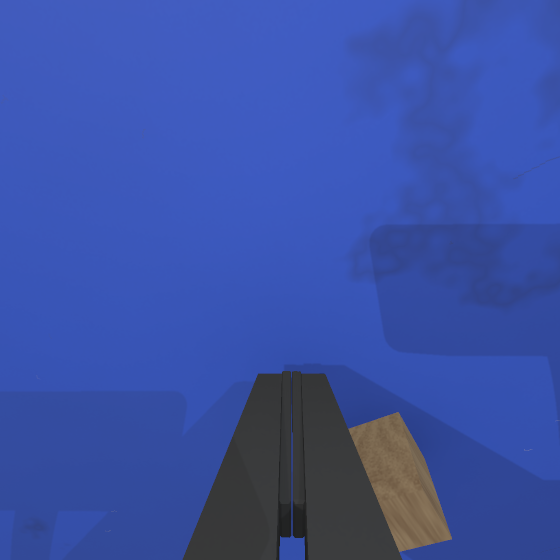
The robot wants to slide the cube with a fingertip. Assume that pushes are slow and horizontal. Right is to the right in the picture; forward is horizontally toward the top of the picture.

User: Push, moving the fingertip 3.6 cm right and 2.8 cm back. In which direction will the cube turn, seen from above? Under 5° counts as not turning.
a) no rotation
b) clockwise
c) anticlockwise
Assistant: b
